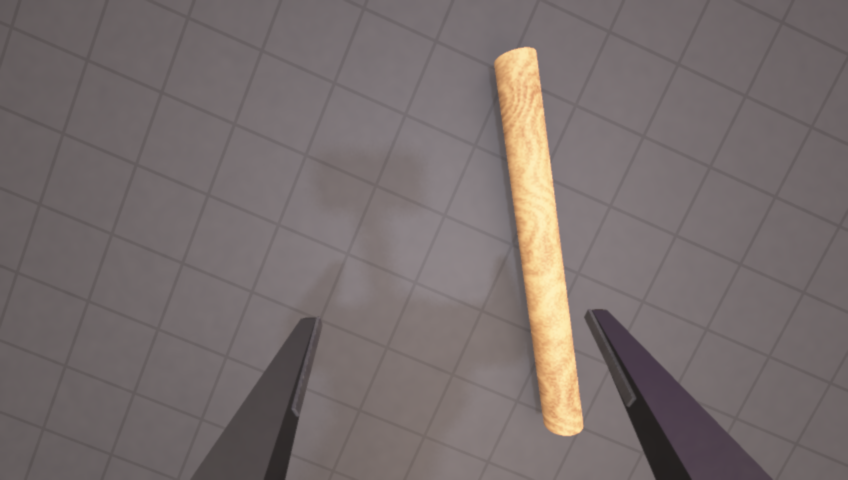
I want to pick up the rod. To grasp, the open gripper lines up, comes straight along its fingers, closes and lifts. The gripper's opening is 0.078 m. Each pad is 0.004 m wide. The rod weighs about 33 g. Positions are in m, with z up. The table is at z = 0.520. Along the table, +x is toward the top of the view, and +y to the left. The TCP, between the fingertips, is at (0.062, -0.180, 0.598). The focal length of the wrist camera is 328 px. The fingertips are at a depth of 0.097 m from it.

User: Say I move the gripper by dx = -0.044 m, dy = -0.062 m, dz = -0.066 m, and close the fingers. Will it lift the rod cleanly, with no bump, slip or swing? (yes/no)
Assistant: yes

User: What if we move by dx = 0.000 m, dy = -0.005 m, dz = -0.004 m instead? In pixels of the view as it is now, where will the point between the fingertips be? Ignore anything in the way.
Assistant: (467, 312)

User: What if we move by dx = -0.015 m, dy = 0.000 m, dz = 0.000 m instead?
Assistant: (452, 365)

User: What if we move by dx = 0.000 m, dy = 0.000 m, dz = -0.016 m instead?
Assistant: (449, 301)

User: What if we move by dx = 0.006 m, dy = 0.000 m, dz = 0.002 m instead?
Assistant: (454, 299)

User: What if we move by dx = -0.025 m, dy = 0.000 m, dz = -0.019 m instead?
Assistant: (448, 368)

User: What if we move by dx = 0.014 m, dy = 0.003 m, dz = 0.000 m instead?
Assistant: (442, 270)

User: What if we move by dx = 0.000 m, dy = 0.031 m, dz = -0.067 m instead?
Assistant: (378, 273)
